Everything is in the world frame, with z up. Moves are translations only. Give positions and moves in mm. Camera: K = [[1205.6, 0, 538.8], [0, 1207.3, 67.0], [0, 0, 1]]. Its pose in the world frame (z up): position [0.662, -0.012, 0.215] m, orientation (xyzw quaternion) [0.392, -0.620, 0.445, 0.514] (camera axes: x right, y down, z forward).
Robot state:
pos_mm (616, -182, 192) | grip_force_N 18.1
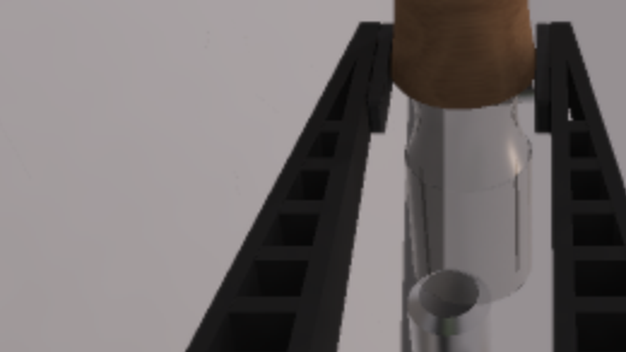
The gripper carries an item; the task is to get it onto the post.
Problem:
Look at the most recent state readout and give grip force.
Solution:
18.1 N
